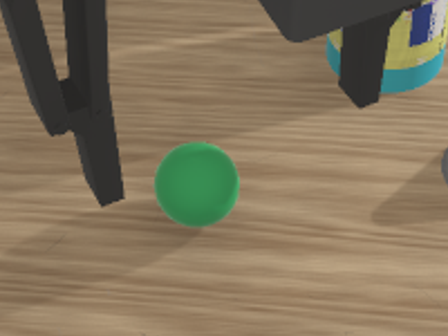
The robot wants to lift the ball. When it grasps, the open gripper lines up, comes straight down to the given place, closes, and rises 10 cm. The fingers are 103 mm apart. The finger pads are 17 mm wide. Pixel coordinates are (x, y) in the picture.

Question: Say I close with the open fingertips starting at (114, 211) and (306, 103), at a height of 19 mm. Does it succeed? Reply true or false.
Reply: true
